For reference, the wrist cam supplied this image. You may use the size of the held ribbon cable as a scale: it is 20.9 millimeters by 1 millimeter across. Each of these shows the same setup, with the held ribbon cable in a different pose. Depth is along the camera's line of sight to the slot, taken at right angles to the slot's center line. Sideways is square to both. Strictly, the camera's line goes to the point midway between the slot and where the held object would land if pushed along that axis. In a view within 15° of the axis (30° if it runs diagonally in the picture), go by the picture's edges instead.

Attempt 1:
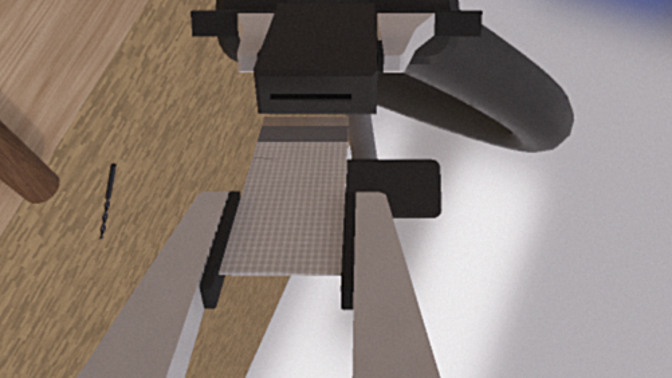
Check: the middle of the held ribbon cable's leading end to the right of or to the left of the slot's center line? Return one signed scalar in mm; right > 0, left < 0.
0.0
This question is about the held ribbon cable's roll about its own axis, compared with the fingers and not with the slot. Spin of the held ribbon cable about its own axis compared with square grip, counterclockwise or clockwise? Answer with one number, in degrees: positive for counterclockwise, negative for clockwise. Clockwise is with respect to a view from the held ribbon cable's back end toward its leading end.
0
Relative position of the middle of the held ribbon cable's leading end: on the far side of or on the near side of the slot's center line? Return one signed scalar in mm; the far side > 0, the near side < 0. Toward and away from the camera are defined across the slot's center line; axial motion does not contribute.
0.0
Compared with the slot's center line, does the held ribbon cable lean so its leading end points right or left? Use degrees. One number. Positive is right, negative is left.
0
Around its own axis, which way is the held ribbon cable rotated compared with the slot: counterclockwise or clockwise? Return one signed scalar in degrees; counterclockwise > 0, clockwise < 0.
0
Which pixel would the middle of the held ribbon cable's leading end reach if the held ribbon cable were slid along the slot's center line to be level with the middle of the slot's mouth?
(310, 97)

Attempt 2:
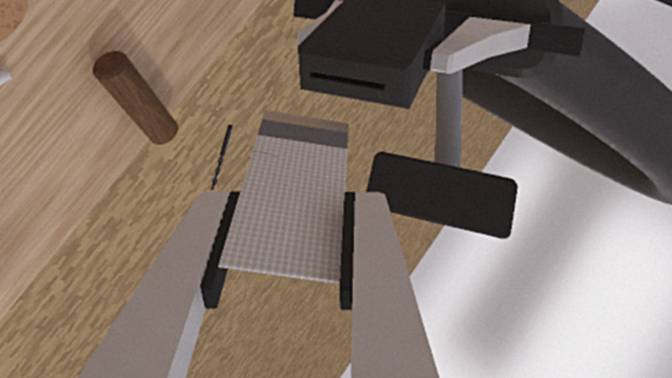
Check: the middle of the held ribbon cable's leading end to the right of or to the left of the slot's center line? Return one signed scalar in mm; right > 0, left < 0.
-2.3
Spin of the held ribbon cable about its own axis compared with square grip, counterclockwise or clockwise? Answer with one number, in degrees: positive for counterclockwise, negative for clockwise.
-11
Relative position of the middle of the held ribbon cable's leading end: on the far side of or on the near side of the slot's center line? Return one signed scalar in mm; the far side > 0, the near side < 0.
+3.4
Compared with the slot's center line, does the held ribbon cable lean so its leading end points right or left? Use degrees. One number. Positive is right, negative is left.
-16
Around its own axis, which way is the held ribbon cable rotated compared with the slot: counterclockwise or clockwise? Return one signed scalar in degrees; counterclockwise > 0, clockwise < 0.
-11
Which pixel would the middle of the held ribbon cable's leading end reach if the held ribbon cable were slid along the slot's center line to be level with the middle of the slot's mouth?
(333, 83)
